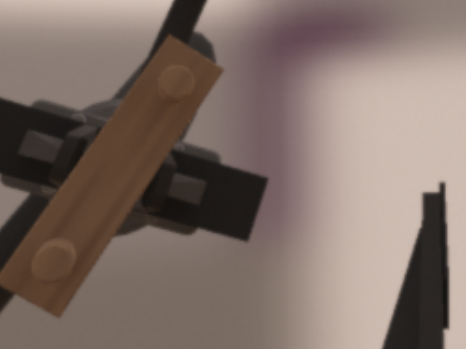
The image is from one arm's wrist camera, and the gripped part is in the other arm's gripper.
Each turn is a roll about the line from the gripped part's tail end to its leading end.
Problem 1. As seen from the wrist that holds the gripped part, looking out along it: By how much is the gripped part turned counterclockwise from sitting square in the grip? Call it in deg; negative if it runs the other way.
+14
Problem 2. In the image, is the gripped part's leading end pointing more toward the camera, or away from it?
Toward
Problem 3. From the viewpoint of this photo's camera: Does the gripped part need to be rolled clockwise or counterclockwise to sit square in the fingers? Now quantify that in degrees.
Counterclockwise, 14°
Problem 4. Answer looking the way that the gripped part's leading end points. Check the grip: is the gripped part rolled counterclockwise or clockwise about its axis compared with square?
Counterclockwise
